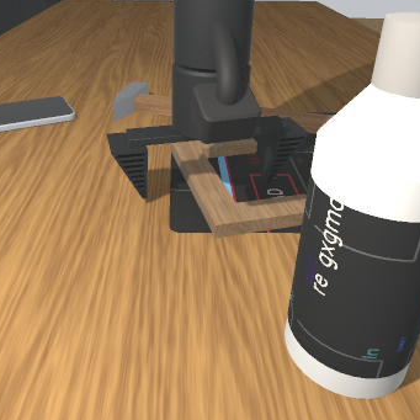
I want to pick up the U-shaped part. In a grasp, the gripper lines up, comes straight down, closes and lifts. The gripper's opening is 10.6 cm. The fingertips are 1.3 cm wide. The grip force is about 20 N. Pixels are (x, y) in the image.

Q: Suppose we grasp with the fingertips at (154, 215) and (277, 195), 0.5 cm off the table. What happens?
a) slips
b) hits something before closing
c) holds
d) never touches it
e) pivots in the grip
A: c
